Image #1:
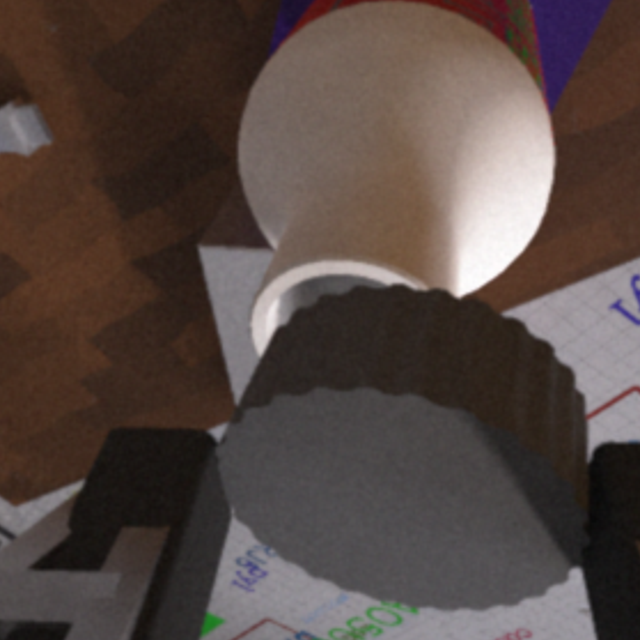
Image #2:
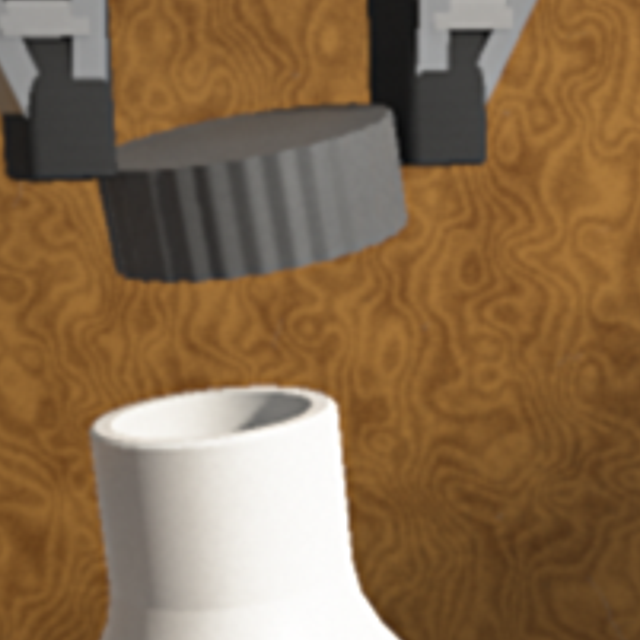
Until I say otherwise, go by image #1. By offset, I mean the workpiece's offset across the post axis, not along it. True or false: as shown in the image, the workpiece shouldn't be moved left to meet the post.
False
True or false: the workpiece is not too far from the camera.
True
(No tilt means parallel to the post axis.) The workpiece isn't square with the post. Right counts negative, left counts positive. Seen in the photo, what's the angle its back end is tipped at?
4.5°
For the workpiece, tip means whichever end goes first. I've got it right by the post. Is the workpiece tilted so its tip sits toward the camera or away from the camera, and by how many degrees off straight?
Tip toward the camera, 2.9°
